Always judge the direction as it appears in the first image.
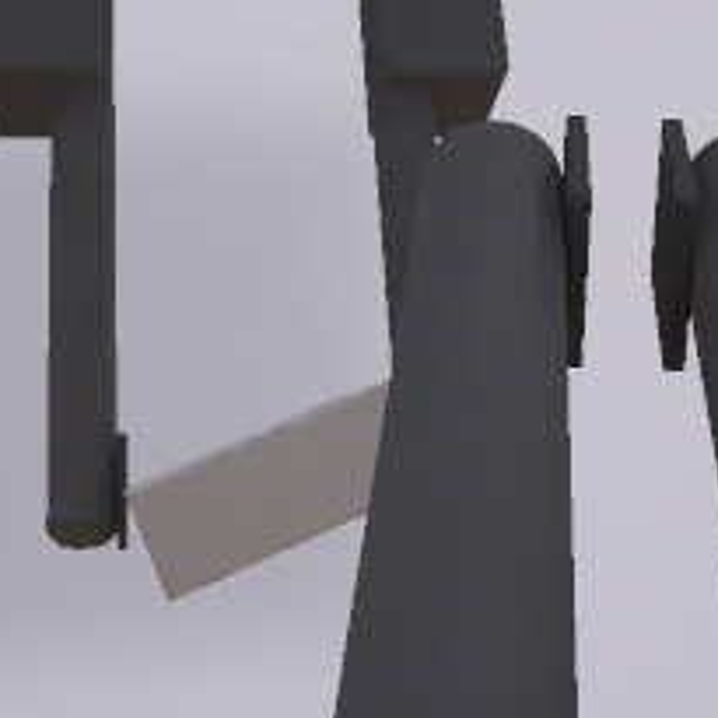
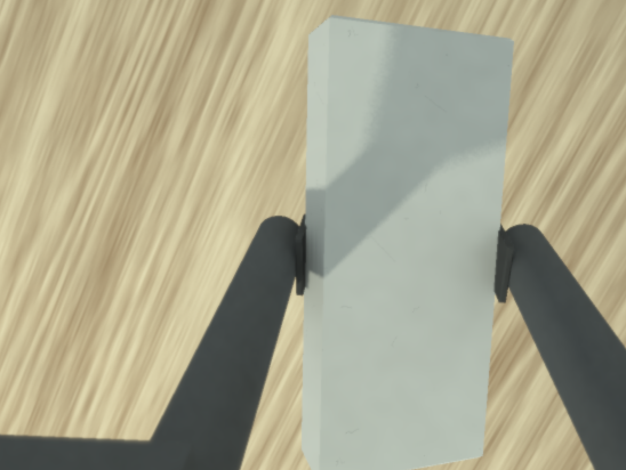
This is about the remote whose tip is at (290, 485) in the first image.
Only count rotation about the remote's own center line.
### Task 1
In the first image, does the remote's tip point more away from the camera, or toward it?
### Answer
toward
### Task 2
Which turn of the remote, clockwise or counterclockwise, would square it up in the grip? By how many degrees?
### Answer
21.1° clockwise
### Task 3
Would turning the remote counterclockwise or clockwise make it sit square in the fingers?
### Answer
clockwise
